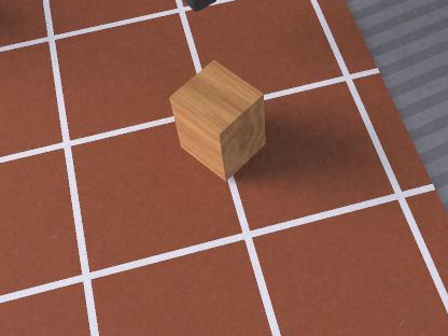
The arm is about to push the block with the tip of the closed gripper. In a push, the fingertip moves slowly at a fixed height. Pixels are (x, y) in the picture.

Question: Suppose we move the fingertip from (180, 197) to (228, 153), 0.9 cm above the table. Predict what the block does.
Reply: It slides, and turns counterclockwise by about 25° (seen from above).
